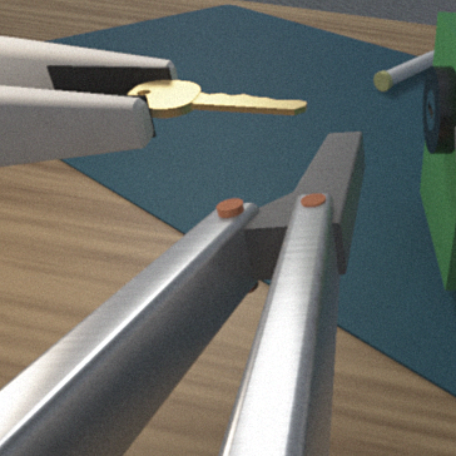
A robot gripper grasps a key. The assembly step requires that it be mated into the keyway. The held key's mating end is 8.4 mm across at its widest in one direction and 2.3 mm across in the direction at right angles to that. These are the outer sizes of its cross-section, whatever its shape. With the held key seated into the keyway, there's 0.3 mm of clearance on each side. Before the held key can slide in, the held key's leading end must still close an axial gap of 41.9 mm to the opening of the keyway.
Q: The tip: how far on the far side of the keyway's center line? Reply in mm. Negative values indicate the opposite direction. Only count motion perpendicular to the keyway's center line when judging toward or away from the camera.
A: -2
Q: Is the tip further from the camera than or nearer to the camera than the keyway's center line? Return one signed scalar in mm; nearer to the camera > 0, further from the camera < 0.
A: 2
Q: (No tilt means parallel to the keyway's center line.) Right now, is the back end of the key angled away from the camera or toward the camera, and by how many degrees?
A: Away from the camera, 4.1 degrees
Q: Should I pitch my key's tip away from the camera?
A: Yes.
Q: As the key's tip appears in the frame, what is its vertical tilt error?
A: Tip tilted down
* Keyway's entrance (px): (430, 110)
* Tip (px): (306, 106)
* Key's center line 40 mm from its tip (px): (177, 99)
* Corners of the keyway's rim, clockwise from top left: (428, 100), (433, 112), (432, 119), (428, 108)
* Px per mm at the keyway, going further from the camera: 0.6
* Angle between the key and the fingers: 5.3°
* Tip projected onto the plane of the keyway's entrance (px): (431, 107)
